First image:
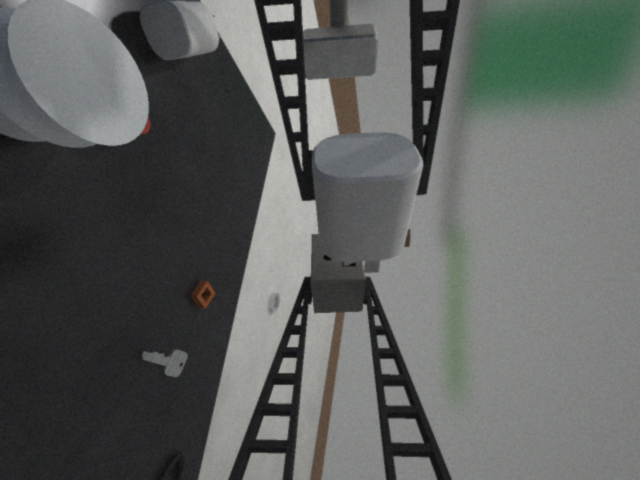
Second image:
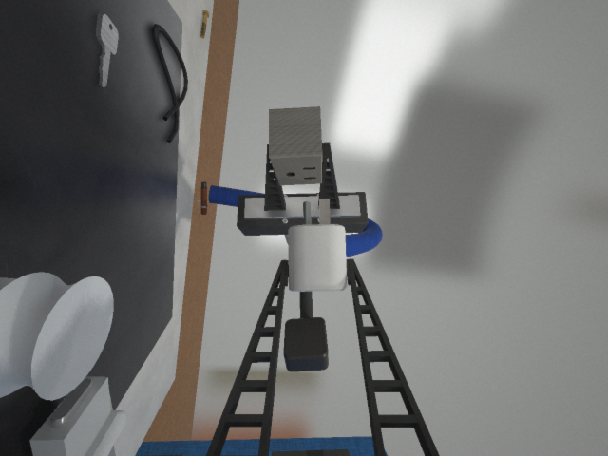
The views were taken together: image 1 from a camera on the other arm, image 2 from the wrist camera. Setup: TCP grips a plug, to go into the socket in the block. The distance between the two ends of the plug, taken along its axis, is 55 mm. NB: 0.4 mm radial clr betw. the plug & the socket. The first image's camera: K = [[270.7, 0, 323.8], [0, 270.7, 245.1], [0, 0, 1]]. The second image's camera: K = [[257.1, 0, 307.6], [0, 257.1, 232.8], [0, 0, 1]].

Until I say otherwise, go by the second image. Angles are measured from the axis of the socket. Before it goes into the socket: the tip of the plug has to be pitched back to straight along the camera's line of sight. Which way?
Away from the lens
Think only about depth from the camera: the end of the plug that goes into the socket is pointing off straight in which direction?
Toward the camera
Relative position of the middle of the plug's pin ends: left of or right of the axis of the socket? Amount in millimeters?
right, 8.7 mm
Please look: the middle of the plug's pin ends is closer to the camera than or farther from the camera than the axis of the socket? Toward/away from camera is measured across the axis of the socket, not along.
farther
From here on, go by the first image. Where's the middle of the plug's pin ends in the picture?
[358, 261]
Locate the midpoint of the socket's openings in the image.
[338, 256]
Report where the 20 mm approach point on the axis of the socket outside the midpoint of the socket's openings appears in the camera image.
[338, 228]
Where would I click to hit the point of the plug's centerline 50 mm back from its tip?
[364, 165]
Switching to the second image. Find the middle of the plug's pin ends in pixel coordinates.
[316, 202]
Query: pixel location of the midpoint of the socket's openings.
[300, 173]
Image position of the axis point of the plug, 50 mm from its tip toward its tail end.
[317, 281]
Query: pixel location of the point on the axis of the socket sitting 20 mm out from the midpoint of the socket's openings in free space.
[301, 206]
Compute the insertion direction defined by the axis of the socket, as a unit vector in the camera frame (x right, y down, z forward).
[-0.03, -0.98, 0.21]
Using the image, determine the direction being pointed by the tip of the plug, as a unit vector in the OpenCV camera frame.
[-0.02, -0.99, 0.16]
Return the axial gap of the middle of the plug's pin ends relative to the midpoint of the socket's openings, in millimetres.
12.3 mm
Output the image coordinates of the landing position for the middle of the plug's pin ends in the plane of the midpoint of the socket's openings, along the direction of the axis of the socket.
[315, 184]
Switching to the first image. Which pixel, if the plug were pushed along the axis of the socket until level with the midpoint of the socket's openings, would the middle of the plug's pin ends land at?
[357, 278]
